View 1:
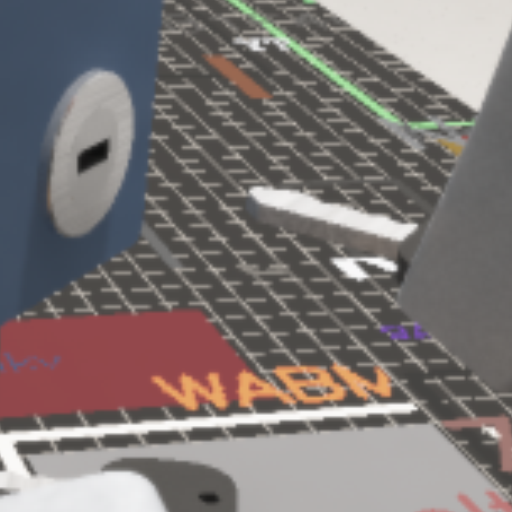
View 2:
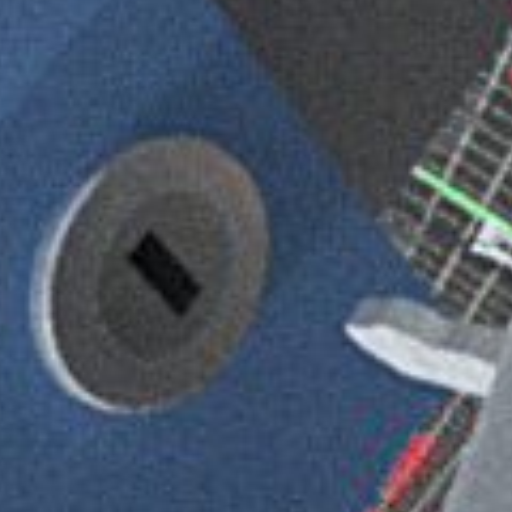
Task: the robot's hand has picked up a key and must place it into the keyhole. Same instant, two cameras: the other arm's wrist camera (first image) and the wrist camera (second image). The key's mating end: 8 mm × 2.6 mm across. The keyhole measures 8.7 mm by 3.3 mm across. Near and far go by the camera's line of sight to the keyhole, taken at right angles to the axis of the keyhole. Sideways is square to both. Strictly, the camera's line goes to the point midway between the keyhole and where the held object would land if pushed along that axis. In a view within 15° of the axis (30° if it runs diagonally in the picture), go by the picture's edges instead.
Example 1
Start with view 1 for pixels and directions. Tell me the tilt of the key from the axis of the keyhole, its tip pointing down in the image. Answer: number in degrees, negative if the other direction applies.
0.1

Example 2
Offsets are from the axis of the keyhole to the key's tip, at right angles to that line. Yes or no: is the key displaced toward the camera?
No

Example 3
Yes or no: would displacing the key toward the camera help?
Yes

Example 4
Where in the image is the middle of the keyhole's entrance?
(93, 156)

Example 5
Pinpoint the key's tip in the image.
(250, 197)

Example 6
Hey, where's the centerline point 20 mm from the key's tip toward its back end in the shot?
(391, 235)

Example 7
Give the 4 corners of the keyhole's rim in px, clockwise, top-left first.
(78, 153), (109, 136), (107, 159), (76, 175)

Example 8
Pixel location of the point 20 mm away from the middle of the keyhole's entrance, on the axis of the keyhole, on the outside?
(222, 191)

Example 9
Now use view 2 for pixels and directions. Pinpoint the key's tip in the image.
(361, 321)

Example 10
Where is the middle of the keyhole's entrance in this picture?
(165, 273)

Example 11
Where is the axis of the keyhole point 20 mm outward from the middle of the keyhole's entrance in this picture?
(330, 320)

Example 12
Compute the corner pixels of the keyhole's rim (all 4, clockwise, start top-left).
(149, 226), (203, 287), (180, 319), (125, 258)

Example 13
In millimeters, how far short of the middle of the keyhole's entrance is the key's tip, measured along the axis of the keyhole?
23.8 mm

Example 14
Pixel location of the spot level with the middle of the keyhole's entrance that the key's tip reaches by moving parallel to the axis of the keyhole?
(161, 264)

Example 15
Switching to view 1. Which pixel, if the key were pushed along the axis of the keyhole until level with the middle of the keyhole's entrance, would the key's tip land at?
(96, 156)
